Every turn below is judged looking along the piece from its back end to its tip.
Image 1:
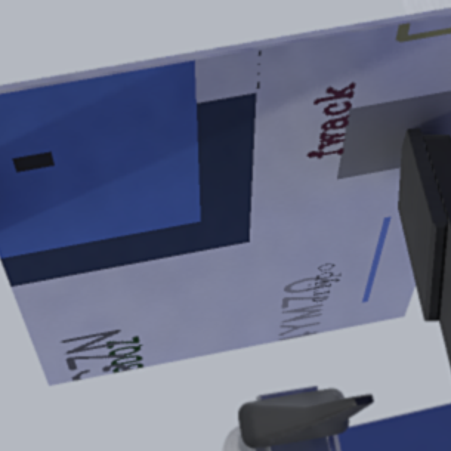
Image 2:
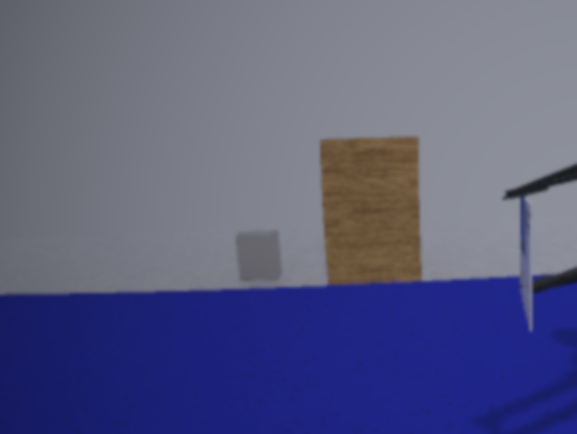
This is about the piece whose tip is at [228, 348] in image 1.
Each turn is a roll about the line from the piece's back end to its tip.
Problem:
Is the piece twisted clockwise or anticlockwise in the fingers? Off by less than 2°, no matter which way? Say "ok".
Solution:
anticlockwise
